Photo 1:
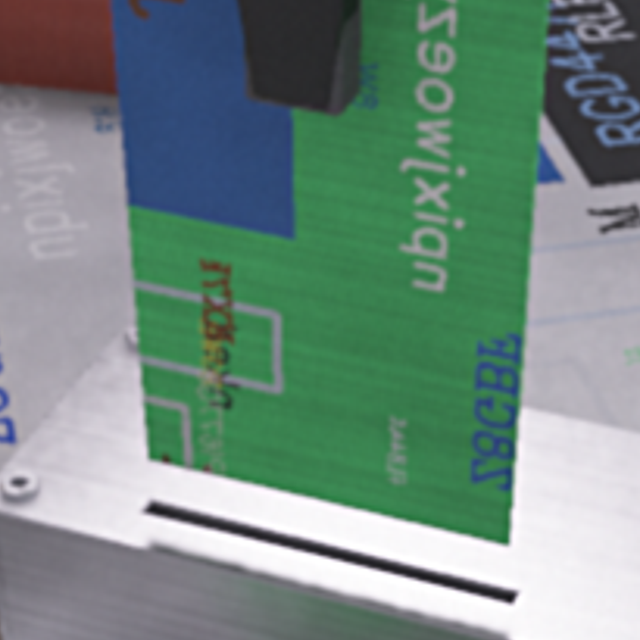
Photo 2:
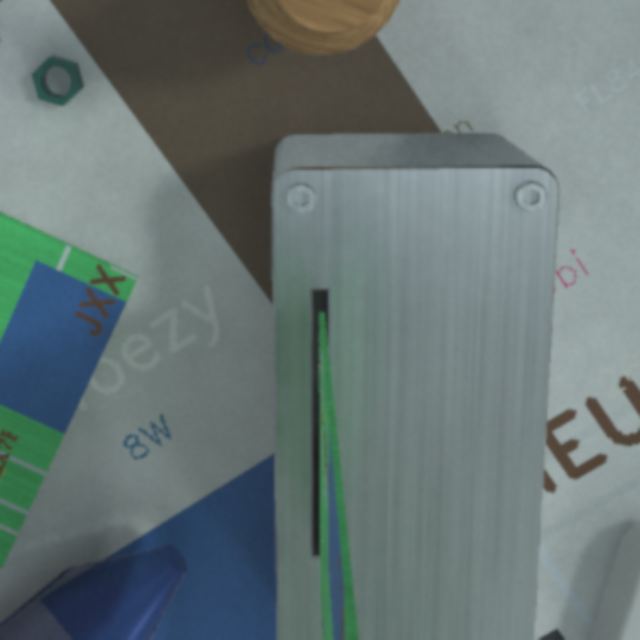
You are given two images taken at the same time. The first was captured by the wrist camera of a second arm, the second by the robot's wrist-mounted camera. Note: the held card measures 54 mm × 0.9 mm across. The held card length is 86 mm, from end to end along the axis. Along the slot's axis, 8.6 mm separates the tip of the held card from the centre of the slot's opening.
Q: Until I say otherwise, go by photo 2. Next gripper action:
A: It's lined up and straight, so slide it straight in.
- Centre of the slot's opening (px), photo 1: (326, 550)
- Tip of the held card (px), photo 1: (325, 502)
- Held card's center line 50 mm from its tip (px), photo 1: (322, 184)
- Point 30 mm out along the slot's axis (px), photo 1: (324, 376)
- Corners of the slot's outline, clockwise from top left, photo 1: (150, 499), (518, 590), (512, 604), (141, 512)
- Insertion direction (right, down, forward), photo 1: [-0.02, 0.77, 0.64]
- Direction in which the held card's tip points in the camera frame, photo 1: [-0.02, 0.77, 0.64]
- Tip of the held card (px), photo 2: (321, 449)
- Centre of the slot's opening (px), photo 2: (320, 428)
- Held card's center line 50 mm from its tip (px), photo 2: (334, 632)
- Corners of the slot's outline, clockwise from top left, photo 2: (312, 291), (328, 291), (328, 557), (312, 557)
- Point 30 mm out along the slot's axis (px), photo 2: (326, 514)
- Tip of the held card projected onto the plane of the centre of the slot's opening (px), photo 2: (320, 428)
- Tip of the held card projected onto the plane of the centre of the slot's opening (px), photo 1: (325, 550)
